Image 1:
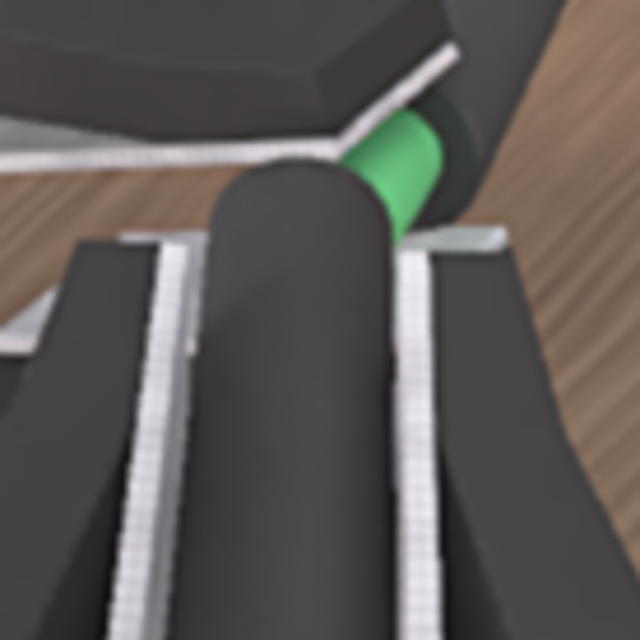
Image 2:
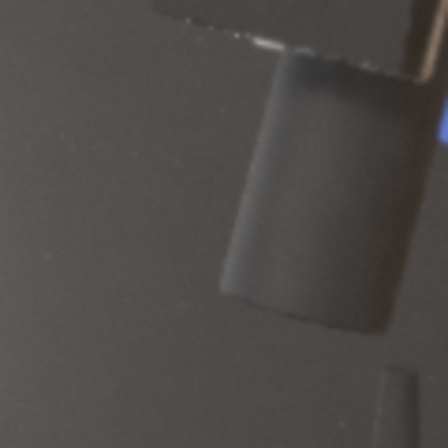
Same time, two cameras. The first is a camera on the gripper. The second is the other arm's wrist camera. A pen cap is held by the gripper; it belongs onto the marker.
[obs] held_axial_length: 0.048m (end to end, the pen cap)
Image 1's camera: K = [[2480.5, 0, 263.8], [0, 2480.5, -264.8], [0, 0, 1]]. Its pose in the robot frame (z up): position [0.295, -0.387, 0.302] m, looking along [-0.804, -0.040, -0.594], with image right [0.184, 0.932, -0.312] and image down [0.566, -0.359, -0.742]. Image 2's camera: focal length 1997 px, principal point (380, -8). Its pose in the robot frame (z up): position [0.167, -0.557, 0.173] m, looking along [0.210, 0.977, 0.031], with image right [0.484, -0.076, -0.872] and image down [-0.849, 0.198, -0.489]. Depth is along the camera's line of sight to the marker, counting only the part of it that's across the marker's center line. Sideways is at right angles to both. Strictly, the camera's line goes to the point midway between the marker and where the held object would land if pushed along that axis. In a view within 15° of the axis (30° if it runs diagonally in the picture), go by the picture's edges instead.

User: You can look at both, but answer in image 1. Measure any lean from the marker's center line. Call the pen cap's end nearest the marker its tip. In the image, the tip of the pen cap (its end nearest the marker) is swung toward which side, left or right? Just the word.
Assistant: left
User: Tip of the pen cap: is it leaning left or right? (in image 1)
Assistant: Left.
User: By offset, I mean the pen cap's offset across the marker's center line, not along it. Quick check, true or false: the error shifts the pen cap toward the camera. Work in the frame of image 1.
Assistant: True
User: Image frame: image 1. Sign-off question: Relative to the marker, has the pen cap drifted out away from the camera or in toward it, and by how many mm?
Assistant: In toward the camera, 8 mm
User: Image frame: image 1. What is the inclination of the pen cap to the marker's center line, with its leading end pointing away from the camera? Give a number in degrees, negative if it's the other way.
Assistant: -1
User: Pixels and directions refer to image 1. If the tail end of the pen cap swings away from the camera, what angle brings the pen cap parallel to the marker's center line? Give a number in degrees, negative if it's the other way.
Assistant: -1
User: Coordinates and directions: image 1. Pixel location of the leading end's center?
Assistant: (300, 232)
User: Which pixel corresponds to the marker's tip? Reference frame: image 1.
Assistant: (299, 314)
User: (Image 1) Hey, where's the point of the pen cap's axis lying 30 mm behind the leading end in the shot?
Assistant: (286, 528)
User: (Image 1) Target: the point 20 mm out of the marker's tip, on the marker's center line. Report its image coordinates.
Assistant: (216, 461)
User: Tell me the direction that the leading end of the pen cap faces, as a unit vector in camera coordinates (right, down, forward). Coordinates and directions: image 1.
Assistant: [0.04, -0.41, 0.91]
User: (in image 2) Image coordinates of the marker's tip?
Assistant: (401, 369)
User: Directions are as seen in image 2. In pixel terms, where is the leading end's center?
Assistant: (303, 311)
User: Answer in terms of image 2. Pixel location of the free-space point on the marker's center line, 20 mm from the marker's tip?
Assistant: (415, 103)
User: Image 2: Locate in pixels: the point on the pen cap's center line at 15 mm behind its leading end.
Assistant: (353, 119)
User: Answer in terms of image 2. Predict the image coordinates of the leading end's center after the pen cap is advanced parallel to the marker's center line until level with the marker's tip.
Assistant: (301, 349)
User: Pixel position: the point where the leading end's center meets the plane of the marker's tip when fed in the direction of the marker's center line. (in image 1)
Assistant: (312, 213)
